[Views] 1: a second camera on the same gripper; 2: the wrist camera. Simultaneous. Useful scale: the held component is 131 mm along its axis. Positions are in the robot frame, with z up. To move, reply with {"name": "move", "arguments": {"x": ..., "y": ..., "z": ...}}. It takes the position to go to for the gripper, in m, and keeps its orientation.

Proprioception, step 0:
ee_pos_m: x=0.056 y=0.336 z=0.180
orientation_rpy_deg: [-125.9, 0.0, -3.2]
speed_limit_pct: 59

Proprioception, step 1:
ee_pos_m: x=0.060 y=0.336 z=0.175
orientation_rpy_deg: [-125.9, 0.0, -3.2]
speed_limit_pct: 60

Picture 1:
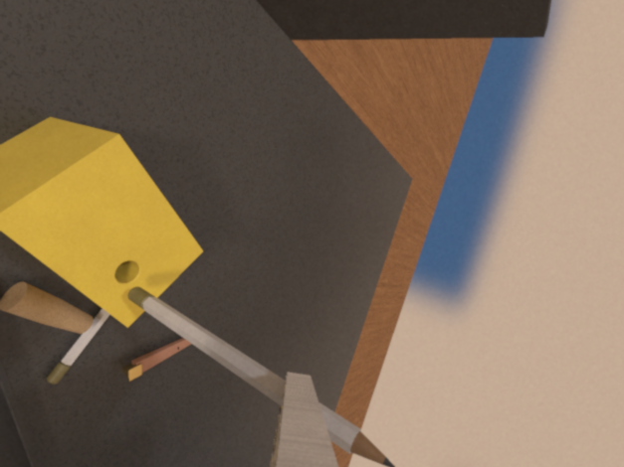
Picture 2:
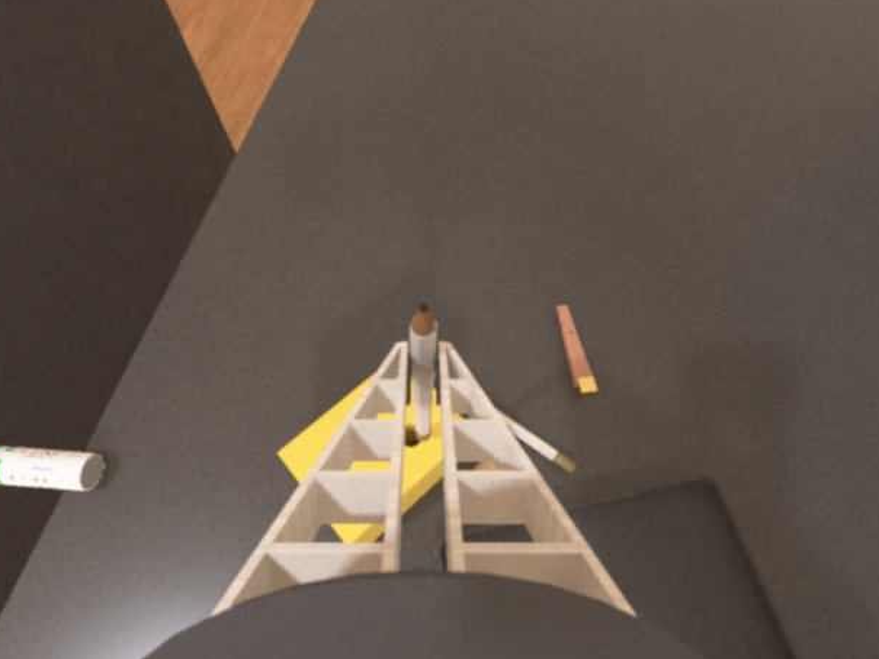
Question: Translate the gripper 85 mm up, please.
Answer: {"name": "move", "arguments": {"x": 0.060, "y": 0.336, "z": 0.260}}
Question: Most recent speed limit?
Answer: 60%
